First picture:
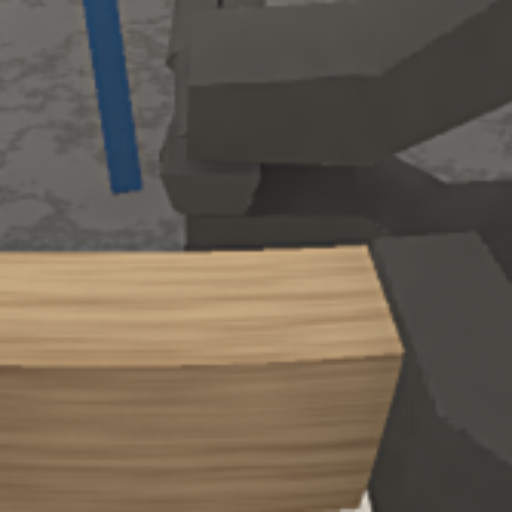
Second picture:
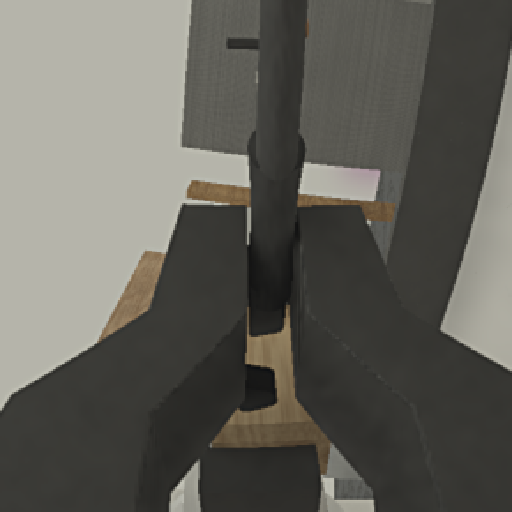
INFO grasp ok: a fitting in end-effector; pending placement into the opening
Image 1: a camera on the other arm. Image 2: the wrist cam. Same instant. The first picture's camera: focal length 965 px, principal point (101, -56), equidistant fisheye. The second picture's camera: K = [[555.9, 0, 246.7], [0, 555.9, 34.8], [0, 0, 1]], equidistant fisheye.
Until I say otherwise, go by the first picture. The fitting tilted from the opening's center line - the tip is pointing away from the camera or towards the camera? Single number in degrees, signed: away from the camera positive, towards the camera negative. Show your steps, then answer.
Tip at (210, 194)
50 mm back along its center line: (220, 14)
If it were straight, that would be at (178, 6)
The difference has a component of 14.4 px away from the camera
At about 5.77 px/mm, that's 14.4 / 5.77 = 2.5 mm
Its tail end leans asin(2.5 / 50) = 3° that way, so its tip points towards the camera
Answer: -3
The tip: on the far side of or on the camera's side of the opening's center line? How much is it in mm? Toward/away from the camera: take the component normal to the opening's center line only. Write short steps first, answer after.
The first picture: tip at (210, 194), opening at (227, 303)
The second picture: tip at (266, 313), opening at (257, 386)
Let g be the gap along the axis, d the offset away from the first picture's camera, and s the offset to the right in the first picture
s ≈ 0.0 mm
In the first picture it looks 12.2 mm out along the axis: 0.68 g - 0.73 d = 12.2
In the second picture it looks 1.5 mm across the axis (right is positive): 0.99 d - 0.15 s = 1.5
Solving: g = 19.6 mm, d = 1.5 mm
Answer: 1.5 mm to the far side
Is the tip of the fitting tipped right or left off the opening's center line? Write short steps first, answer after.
Tip at (210, 194)
50 mm back along its center line: (220, 14)
If it were straight, that would be at (178, 6)
The difference has a component of 39.9 px right
At about 6.39 px/mm, that's 39.9 / 6.39 = 6.2 mm
Its tail end leans asin(6.2 / 50) = 7° that way, so its tip points left
Answer: left
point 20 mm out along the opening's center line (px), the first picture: (207, 181)
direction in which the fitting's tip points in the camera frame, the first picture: [-0.13, 0.33, -0.93]
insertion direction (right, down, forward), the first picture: [0.00, 0.36, -0.93]
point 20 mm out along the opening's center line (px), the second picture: (257, 310)
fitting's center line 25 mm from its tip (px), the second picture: (274, 195)
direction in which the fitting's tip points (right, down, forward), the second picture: [-0.02, 0.93, 0.37]
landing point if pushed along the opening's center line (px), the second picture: (265, 387)
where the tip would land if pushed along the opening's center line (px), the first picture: (229, 314)
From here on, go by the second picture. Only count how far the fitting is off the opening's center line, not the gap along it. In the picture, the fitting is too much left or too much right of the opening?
Too much right
